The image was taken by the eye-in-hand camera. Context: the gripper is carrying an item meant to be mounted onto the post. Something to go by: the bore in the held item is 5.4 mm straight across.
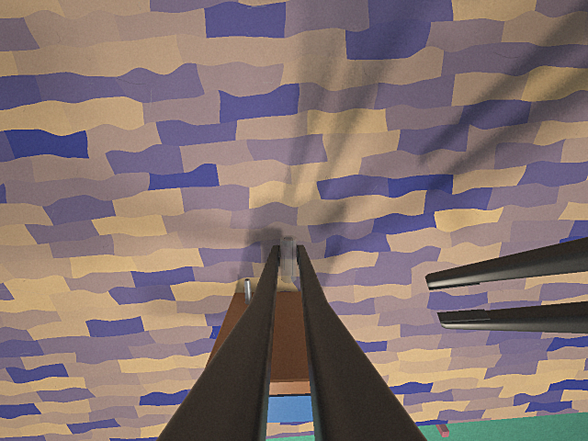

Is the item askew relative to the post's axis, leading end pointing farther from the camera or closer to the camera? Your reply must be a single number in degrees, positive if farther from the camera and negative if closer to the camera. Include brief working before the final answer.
If it were straight, the item would be seen about 58° from end-on
It's seen about 58° from end-on
Its tail end leans 58 - 58 = 0°
=> 0
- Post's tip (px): [247, 279]
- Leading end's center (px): [288, 279]
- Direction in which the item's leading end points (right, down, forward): [0.00, 0.96, 0.29]
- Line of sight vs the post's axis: 58 deg
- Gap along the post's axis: 0.2 mm
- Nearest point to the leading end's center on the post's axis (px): [247, 279]
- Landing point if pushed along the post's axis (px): [288, 279]
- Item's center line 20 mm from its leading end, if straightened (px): [288, 252]
